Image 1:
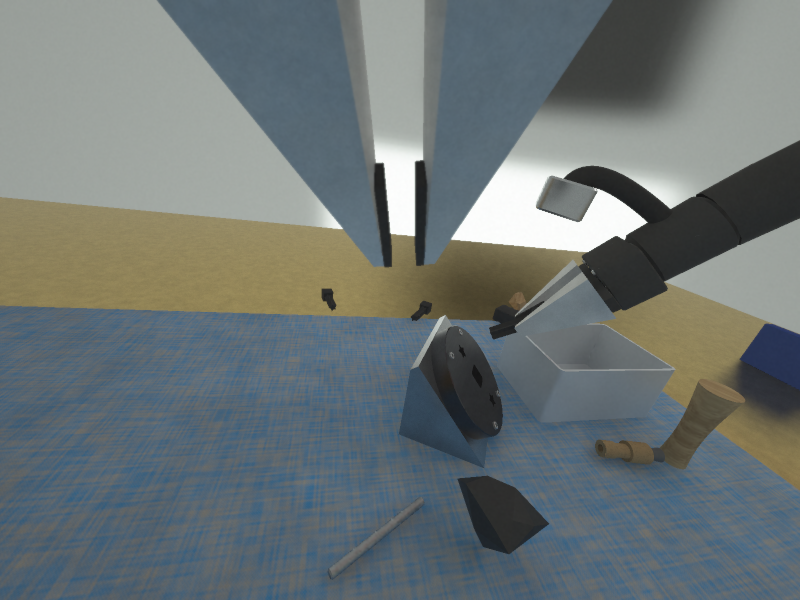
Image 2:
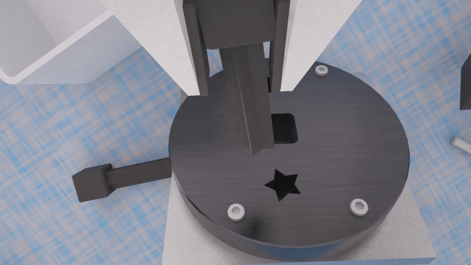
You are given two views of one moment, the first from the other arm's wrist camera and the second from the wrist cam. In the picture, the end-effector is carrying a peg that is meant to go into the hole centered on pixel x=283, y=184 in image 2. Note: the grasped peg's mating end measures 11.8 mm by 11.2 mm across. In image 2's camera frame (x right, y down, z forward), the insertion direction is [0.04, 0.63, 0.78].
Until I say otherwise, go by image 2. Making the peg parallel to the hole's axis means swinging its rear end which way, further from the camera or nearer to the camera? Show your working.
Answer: Leading end at [258, 142]
30 mm back along its center line: [245, 61]
If it were straight, that would be at [259, 69]
The difference has a component of 8.6 px further from the camera
At about 2.58 px/mm, that's 8.6 / 2.58 = 3.3 mm
Its rear end leans asin(3.3 / 30) = 6° that way, so its leading end points nearer to the camera
Answer: nearer
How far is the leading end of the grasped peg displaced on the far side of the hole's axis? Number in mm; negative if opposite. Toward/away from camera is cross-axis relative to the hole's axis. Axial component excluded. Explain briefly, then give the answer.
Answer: Image 2: leading end at [258, 142], hole at [283, 184]
Image 1: leading end at [491, 334], hole at [462, 351]
Let g be the gap along the axis, d the offset away from image 2's camera, and s the offset to the right in image 2
s ≈ -9.9 mm
In image 2 it looks 12.0 mm out along the axis: 0.51 g + 0.86 d + 0.06 s = 12.0
In image 1 it looks 30.3 mm out along the axis: 0.93 g + 0.09 d - 0.35 s = 30.3
Solving: g = 29.1 mm, d = -2.6 mm
Answer: -2.6
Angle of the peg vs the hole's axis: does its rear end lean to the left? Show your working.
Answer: Leading end at [258, 142]
30 mm back along its center line: [245, 61]
If it were straight, that would be at [259, 69]
The difference has a component of 14.8 px to the left
At about 3.9 px/mm, that's 14.8 / 3.9 = 3.8 mm
Its rear end leans asin(3.8 / 30) = 7° that way, so its leading end points to the right
Answer: yes
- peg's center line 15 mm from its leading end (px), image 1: [507, 328]
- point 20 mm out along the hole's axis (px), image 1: [481, 343]
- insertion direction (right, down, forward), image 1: [-0.78, 0.42, 0.47]
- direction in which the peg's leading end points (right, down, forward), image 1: [-0.87, 0.35, 0.35]
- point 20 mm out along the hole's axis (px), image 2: [287, 154]
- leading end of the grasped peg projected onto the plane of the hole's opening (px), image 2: [257, 187]
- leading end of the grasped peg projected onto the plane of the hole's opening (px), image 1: [463, 345]
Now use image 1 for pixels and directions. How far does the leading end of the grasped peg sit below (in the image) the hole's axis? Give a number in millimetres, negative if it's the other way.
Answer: -4.9
